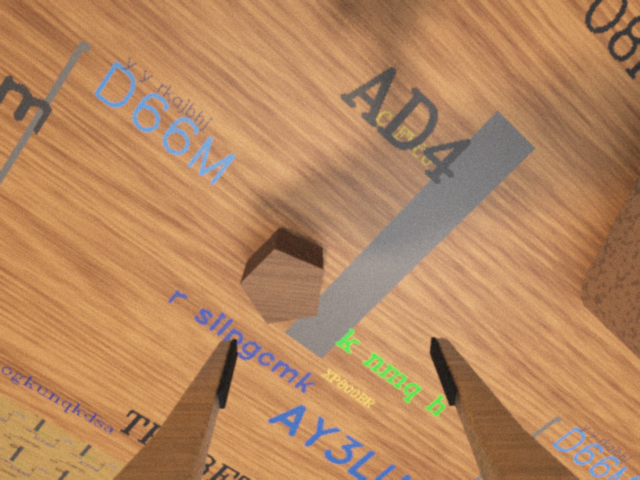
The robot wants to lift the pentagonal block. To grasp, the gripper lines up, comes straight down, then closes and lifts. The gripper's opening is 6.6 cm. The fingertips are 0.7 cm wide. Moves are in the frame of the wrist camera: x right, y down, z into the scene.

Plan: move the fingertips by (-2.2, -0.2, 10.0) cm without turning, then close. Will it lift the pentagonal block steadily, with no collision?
No.
